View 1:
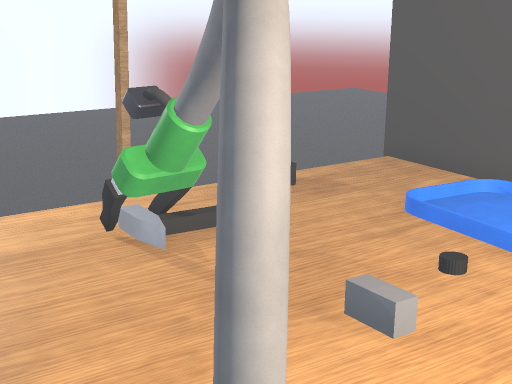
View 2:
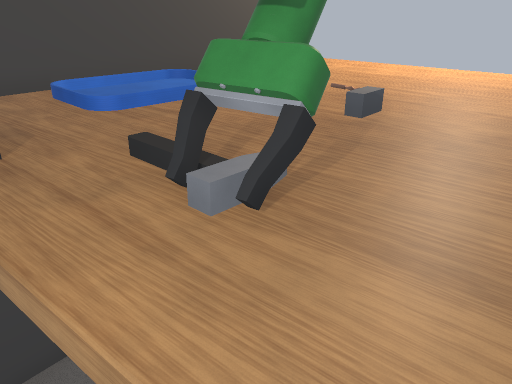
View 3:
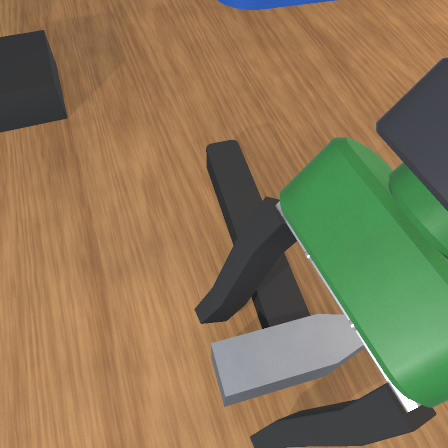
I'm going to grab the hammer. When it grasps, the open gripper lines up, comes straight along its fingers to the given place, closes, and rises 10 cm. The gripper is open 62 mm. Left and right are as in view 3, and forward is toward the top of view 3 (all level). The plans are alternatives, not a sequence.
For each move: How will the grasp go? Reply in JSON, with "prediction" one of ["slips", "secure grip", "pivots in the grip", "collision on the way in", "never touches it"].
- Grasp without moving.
{"prediction": "secure grip"}
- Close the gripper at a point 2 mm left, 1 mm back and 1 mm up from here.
{"prediction": "secure grip"}
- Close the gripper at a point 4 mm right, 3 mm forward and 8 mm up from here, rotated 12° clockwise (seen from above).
{"prediction": "secure grip"}
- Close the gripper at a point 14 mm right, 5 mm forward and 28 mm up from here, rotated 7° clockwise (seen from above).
{"prediction": "never touches it"}
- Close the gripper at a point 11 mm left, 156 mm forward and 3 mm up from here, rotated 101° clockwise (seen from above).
{"prediction": "pivots in the grip"}
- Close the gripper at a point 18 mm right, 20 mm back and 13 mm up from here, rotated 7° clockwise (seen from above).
{"prediction": "collision on the way in"}
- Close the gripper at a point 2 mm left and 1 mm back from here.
{"prediction": "secure grip"}
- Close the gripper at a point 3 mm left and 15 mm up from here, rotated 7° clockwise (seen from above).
{"prediction": "secure grip"}
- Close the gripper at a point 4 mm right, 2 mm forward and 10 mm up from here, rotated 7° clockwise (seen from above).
{"prediction": "secure grip"}
